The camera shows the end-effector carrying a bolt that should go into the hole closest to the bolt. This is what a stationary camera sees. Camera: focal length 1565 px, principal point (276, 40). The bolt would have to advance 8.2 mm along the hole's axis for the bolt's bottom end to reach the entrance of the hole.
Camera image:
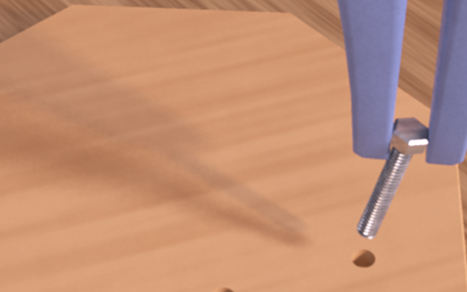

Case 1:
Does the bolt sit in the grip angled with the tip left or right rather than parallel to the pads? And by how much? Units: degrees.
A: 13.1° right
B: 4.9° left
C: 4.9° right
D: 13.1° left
D

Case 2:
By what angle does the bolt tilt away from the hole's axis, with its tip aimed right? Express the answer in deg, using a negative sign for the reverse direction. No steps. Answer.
-13.1

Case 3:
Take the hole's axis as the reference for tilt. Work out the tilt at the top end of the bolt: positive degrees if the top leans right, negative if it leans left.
+13.1°

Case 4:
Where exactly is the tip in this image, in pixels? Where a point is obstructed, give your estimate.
(366, 231)

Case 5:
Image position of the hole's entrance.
(363, 258)

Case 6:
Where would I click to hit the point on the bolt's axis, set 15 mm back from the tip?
(390, 176)

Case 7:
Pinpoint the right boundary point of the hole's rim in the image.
(375, 259)

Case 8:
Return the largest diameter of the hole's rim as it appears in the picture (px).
25

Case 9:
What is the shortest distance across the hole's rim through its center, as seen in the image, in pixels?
18

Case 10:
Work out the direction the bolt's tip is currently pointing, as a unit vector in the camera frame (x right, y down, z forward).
[-0.25, 0.72, 0.64]

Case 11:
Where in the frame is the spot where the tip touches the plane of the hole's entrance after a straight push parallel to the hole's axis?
(363, 260)

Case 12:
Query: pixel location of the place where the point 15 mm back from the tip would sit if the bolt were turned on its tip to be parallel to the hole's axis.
(371, 173)

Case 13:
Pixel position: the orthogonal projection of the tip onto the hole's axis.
(366, 228)
